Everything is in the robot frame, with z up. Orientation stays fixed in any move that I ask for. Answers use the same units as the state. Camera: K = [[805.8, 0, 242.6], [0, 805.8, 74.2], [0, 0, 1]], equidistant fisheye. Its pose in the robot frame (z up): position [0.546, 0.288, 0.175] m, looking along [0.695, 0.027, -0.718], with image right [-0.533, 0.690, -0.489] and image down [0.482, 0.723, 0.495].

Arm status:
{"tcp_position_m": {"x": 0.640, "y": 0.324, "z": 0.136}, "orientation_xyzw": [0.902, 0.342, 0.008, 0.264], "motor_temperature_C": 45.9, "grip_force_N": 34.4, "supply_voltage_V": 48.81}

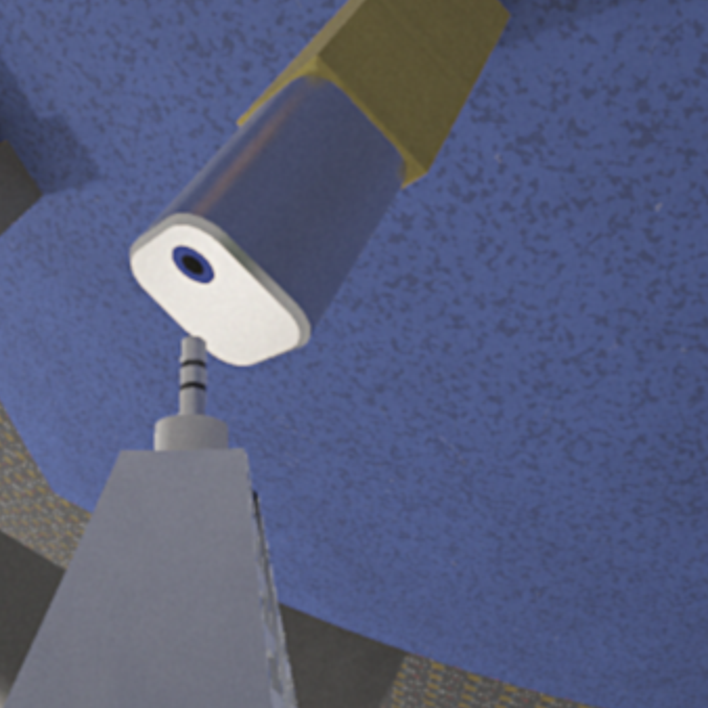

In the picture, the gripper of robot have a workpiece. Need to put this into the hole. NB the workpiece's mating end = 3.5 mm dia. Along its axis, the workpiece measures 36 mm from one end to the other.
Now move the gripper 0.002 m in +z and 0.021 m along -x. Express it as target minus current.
{"x": -0.021, "y": 0.000, "z": 0.002}
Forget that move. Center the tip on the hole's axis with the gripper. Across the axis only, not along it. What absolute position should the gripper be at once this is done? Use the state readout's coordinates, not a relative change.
{"x": 0.641, "y": 0.317, "z": 0.136}
